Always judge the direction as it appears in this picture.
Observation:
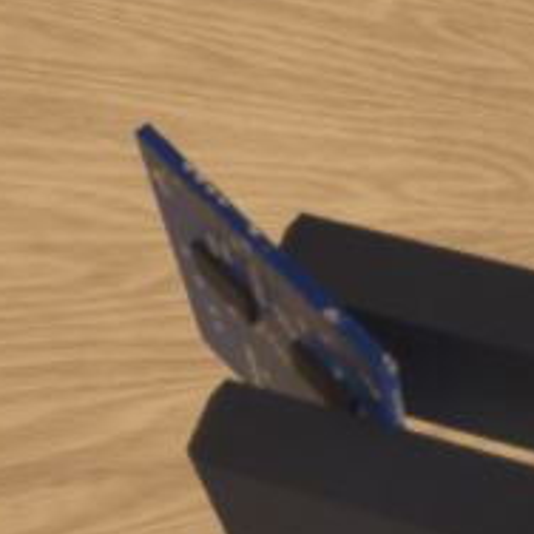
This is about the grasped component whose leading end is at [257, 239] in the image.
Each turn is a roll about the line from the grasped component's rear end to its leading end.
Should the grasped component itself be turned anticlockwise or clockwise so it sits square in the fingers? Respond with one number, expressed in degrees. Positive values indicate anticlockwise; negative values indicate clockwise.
+28.2
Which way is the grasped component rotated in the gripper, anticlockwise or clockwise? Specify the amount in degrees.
clockwise, 28.2°
